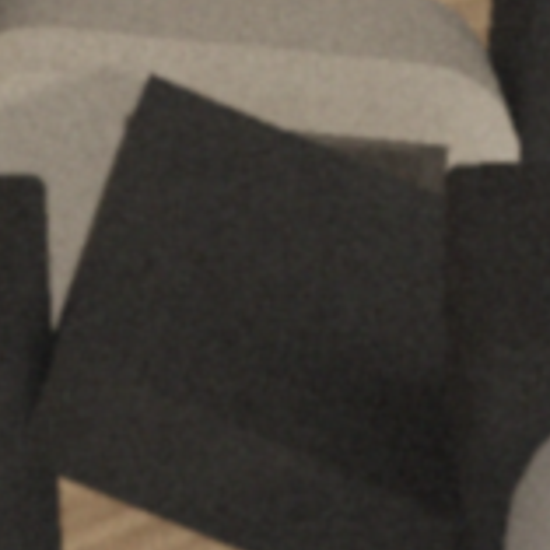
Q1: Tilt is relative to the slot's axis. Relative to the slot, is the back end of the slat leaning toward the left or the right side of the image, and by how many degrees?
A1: Toward the left side, 3 degrees
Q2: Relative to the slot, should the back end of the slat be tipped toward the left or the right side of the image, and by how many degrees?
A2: Toward the right side, 3 degrees
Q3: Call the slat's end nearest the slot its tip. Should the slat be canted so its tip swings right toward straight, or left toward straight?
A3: Left
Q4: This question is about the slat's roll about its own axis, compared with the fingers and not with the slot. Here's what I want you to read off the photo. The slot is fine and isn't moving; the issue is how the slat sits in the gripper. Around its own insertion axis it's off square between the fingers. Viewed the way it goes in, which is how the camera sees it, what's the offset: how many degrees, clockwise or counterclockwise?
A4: 24 degrees clockwise
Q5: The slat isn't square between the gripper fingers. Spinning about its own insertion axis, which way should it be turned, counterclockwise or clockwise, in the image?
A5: counterclockwise
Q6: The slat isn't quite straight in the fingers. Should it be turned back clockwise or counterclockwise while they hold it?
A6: It should be turned back counterclockwise, 24 degrees.
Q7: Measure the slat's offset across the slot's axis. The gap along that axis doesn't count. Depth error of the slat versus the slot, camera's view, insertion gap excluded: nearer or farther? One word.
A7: nearer
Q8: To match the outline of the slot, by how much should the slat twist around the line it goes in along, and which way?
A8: Anticlockwise, 17°.
